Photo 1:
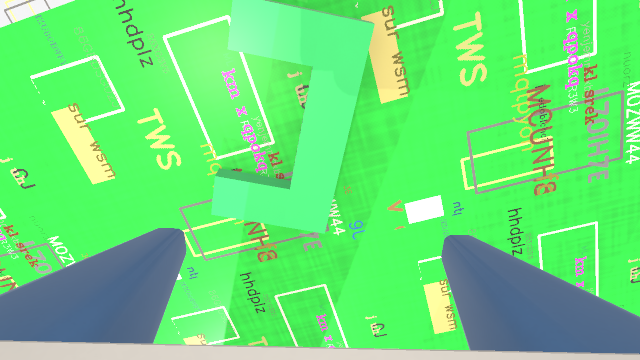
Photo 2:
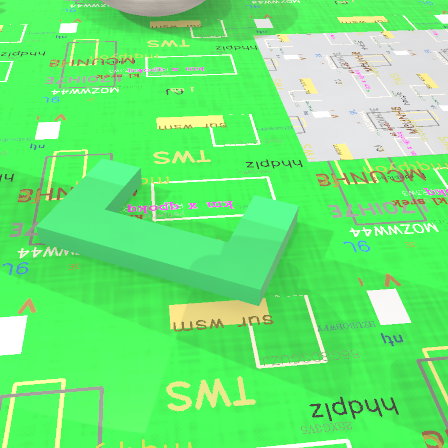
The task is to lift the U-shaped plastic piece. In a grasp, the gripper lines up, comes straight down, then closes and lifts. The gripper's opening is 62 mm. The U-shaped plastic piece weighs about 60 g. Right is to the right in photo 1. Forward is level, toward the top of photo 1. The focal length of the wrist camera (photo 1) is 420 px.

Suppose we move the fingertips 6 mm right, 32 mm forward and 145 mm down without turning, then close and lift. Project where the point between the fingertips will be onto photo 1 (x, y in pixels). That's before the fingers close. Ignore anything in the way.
[329, 34]

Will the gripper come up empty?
Yes.

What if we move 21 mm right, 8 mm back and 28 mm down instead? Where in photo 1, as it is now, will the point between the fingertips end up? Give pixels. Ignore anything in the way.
[384, 216]

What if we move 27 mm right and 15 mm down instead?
[415, 213]

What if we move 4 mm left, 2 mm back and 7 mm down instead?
[298, 235]

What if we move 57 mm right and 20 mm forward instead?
[572, 171]

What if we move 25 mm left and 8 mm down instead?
[216, 226]

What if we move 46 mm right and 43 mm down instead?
[454, 171]

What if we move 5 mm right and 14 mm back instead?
[333, 289]

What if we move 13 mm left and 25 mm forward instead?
[252, 145]
